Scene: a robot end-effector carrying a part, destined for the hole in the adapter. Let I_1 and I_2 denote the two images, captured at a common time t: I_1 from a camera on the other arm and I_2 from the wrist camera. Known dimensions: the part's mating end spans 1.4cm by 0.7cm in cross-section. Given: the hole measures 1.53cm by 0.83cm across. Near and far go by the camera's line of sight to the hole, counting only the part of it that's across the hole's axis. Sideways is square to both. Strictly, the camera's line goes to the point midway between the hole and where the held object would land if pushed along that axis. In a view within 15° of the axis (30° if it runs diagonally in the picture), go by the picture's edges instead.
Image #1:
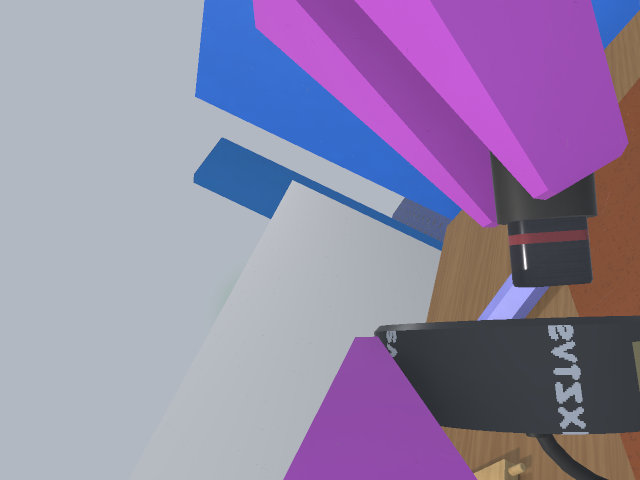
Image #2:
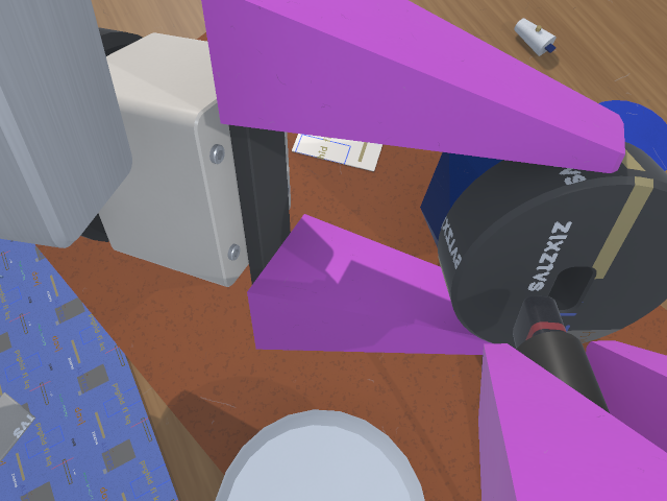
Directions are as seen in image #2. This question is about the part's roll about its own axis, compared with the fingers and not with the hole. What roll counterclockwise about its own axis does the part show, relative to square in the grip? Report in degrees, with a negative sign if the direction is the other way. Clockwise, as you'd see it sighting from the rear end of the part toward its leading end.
-0.2

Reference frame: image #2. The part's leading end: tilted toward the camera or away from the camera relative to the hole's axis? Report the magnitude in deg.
6.8 degrees away

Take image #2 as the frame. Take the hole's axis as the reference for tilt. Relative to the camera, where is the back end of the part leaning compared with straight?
Toward the camera

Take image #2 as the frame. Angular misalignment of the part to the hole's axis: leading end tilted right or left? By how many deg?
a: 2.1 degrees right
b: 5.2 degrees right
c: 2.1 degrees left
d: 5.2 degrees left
b

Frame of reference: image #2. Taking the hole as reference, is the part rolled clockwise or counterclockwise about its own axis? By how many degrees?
0.0 degrees

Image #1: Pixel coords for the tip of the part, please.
(552, 284)

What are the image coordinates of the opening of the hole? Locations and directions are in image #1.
(523, 321)

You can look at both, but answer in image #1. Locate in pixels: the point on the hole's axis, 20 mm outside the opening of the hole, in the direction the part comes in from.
(513, 231)

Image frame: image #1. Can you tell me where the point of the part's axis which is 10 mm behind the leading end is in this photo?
(547, 234)

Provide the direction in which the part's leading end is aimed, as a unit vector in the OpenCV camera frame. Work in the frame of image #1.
[0.07, 1.00, -0.05]

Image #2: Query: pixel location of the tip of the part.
(532, 316)

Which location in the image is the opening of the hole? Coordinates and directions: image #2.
(568, 291)

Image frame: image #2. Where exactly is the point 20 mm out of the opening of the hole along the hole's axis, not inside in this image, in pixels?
(606, 360)

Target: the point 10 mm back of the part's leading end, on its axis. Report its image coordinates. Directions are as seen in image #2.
(542, 350)

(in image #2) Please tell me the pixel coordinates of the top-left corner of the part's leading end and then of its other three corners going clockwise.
(525, 294), (556, 297), (539, 336), (511, 334)

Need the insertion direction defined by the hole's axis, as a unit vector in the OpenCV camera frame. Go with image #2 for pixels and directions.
[-0.03, -0.68, 0.73]

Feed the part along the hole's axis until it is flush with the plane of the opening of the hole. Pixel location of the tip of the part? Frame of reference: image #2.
(523, 295)

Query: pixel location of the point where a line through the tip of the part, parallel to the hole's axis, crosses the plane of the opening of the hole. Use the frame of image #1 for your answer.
(556, 319)
